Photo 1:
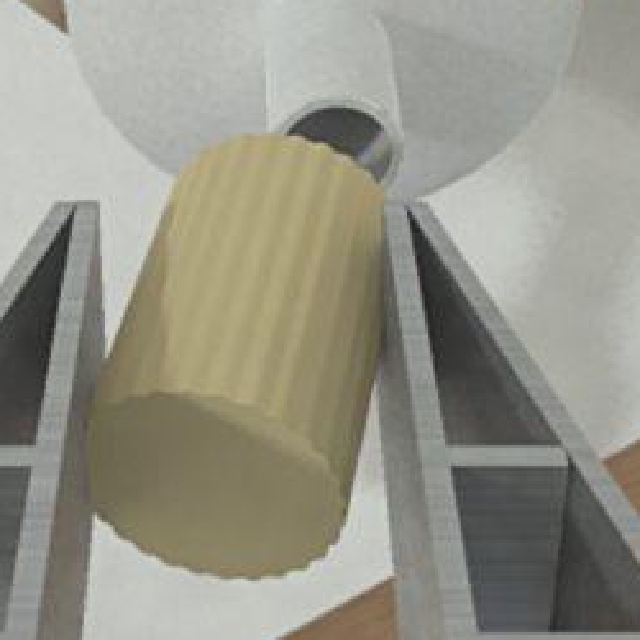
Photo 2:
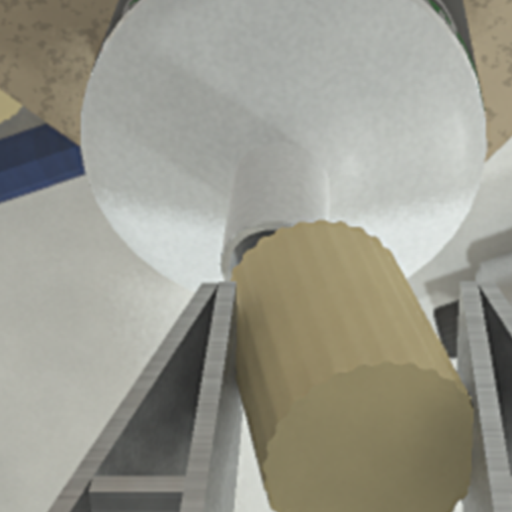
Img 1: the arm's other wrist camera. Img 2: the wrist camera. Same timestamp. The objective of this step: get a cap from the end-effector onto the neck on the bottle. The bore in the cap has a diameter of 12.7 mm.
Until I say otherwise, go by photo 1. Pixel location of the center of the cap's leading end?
(284, 225)
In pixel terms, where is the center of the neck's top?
(336, 153)
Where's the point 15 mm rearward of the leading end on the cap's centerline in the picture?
(242, 370)
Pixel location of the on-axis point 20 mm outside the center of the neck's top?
(350, 314)
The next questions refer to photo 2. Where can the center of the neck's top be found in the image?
(273, 266)
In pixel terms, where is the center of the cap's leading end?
(313, 303)
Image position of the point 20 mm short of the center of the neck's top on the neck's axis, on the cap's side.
(262, 395)
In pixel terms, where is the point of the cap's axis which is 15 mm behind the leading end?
(347, 389)
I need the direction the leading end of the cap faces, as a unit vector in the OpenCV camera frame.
[-0.22, -0.35, 0.91]
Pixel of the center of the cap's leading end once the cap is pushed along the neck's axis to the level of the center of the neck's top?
(315, 256)
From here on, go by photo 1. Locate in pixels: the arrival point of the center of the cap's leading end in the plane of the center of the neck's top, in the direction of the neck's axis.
(282, 166)
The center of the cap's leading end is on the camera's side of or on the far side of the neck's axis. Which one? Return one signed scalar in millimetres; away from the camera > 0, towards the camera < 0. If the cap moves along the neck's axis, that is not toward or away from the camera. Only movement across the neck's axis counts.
0.9
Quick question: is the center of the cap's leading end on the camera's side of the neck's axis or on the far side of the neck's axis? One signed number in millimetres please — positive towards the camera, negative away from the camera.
-0.9
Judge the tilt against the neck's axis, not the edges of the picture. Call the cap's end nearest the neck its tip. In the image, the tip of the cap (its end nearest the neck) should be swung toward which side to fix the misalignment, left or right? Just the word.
left
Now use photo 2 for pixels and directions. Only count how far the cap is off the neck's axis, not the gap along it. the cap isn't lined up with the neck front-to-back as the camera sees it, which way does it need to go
back, away from the camera
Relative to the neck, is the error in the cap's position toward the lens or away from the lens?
Toward the lens
